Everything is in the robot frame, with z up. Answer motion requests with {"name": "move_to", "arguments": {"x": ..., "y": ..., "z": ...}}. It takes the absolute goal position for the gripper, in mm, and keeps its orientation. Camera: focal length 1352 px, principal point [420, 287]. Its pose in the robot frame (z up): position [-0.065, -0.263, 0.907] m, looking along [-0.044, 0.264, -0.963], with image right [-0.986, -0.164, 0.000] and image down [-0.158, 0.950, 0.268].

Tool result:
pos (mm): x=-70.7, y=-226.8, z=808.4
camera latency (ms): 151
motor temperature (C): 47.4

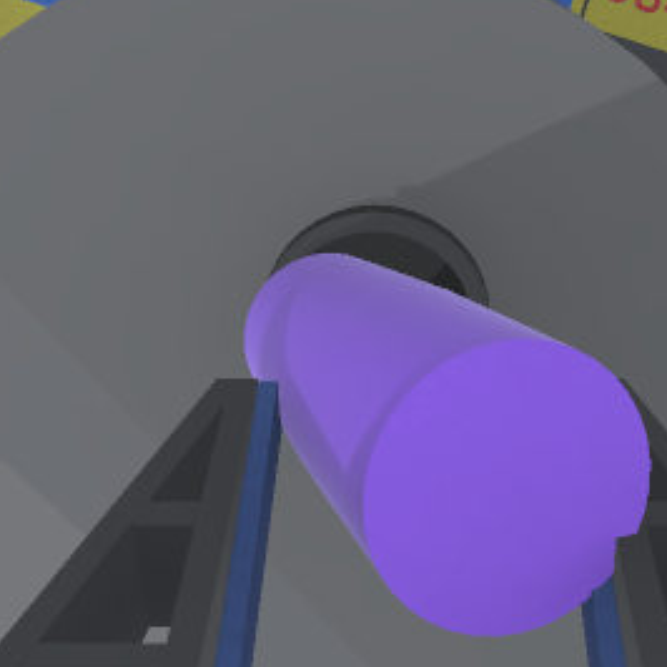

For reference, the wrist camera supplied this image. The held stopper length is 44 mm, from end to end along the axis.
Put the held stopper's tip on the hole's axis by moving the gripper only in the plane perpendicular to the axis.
{"name": "move_to", "arguments": {"x": -75.0, "y": -227.3, "z": 808.4}}
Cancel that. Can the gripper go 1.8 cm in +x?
{"name": "move_to", "arguments": {"x": -52.7, "y": -226.8, "z": 808.4}}
